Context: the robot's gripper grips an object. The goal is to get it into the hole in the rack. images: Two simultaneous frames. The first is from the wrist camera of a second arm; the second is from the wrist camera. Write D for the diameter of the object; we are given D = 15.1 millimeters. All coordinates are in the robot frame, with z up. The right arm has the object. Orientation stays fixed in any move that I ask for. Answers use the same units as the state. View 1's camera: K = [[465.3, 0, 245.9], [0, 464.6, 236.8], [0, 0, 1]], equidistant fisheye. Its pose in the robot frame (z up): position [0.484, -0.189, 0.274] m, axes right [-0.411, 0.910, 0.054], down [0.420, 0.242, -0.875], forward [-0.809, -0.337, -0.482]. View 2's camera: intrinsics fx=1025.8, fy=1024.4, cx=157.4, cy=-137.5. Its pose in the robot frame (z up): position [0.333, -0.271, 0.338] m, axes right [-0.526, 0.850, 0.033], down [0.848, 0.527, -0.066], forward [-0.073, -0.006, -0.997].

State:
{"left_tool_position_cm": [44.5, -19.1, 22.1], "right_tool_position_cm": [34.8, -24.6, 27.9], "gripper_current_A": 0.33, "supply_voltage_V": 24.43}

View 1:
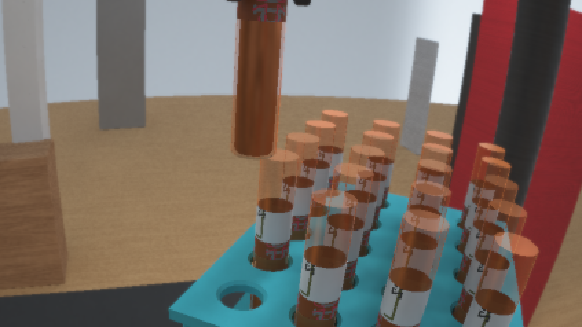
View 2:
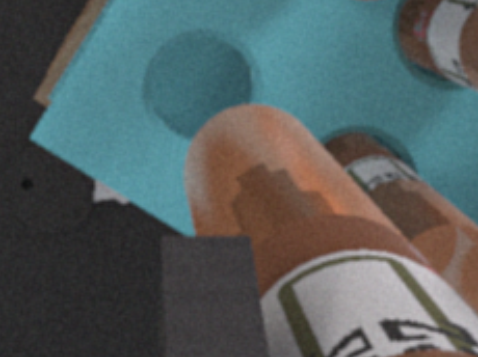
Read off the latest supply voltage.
24.43 V

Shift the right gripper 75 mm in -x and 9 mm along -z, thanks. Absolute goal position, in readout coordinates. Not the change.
[27.3, -24.6, 27.0]

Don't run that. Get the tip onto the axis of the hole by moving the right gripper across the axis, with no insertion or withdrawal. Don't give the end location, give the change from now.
[0.0, -0.1, 0.0]
